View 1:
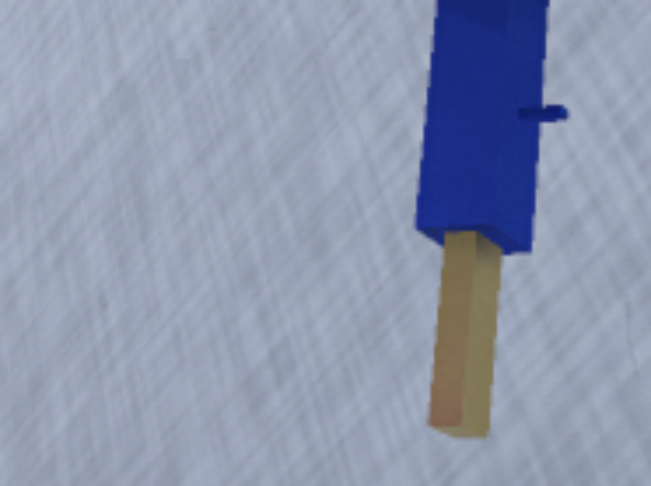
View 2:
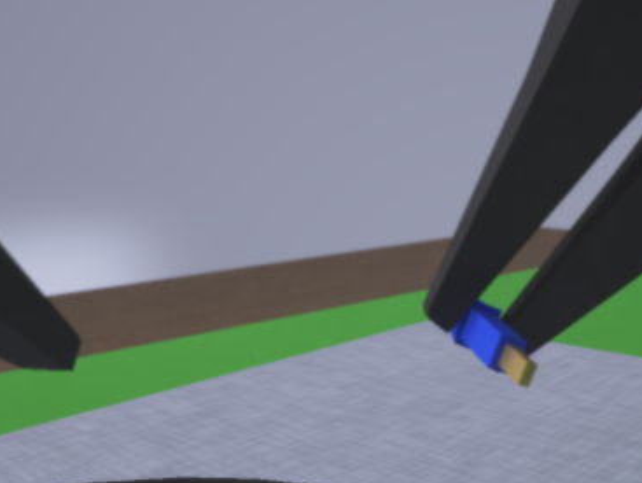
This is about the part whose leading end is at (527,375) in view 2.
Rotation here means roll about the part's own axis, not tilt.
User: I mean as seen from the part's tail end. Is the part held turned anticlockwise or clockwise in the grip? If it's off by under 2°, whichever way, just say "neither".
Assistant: Clockwise
